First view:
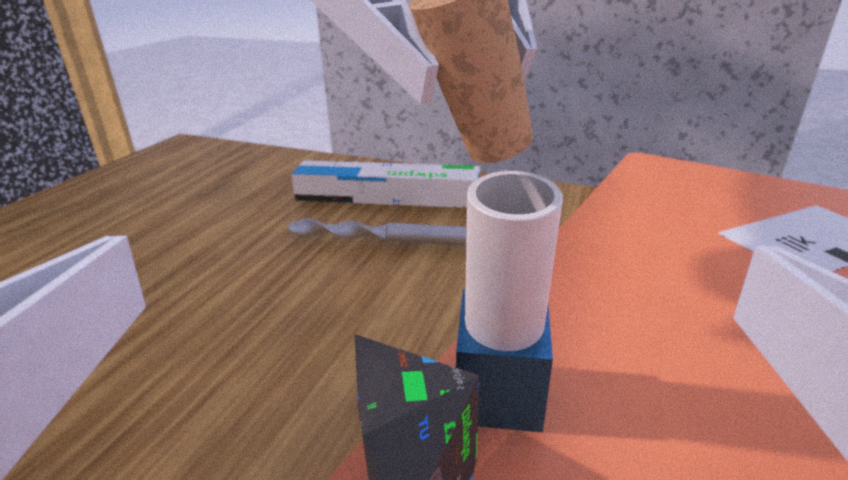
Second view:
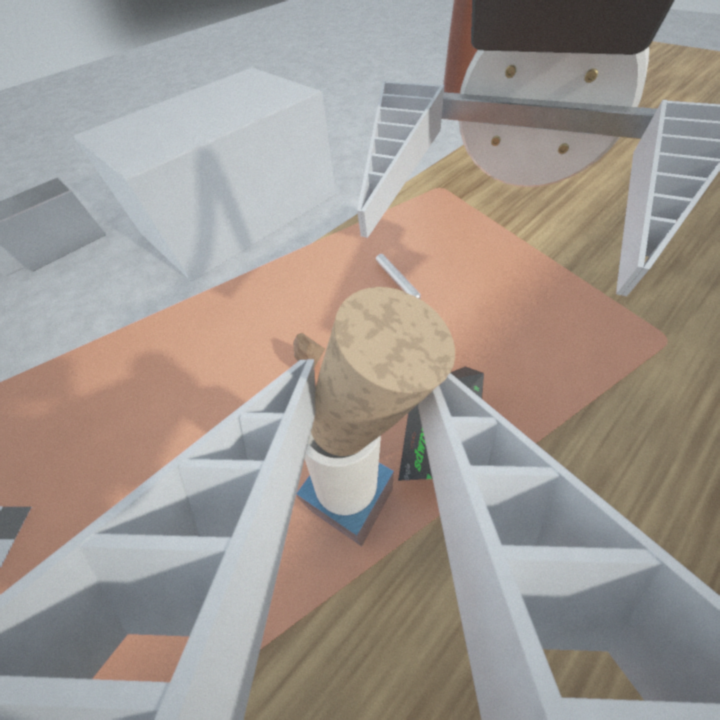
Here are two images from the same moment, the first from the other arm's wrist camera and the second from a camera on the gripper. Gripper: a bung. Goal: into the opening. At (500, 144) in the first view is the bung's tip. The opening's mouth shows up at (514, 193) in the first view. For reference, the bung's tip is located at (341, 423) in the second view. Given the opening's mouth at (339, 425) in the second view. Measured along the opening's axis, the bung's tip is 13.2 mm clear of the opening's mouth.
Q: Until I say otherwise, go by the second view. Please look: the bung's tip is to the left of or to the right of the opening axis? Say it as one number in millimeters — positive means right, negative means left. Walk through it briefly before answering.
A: Leading end at (341, 423), opening at (339, 425)
Gap along the axis ≈ 13.2 mm
Pushed straight in, it lands at (343, 443)
Its miss has a component of 2.6 px right
Scale that way ≈ 3.11 px/mm
Offset = 2.6 / 3.11 = 0.8 mm
=> 0.8
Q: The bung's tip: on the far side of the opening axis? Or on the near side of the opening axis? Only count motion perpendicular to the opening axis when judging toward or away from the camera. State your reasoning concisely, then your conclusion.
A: The second view: leading end at (341, 423), opening at (339, 425)
The first view: leading end at (500, 144), opening at (514, 193)
Let g be the gap along the axis, d the offset away from the second view's camera, and s the offset to the right in the second view
s ≈ 0.8 mm
In the second view it looks 0.4 mm out along the axis: 0.48 g + 0.88 d - 0.01 s = 0.4
In the first view it looks 13.6 mm out along the axis: 0.86 g - 0.38 d - 0.35 s = 13.6
Solving: g = 13.2 mm, d = -6.7 mm
=> Near side
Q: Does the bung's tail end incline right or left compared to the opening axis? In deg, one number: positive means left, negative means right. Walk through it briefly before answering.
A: Leading end at (341, 423)
30 mm back along its center line: (373, 372)
If it were straight, that would be at (334, 356)
The difference has a component of 36.5 px right
At about 4.6 px/mm, that's 36.5 / 4.6 = 7.9 mm
Its tail end leans asin(7.9 / 30) = 15° that way, so its leading end points left
=> -15
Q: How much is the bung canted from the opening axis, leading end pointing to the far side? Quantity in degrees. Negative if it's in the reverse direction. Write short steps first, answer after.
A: Leading end at (341, 423)
30 mm back along its center line: (373, 372)
If it were straight, that would be at (334, 356)
The difference has a component of 16.2 px to the near side
At about 3.62 px/mm, that's 16.2 / 3.62 = 4.5 mm
Its tail end leans asin(4.5 / 30) = 9° that way, so its leading end points to the far side
=> 9
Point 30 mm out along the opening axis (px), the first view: (522, 94)
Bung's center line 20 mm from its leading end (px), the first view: (481, 80)
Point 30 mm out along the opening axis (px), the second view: (332, 369)
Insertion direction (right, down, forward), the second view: [0.01, 0.63, 0.77]
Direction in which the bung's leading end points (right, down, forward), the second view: [-0.27, 0.52, 0.81]
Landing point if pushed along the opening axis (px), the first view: (498, 184)
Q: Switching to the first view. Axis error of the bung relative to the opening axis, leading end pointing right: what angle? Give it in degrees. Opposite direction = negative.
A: 17
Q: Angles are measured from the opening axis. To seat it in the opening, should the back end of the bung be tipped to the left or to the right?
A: right
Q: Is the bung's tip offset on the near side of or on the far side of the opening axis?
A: Far side
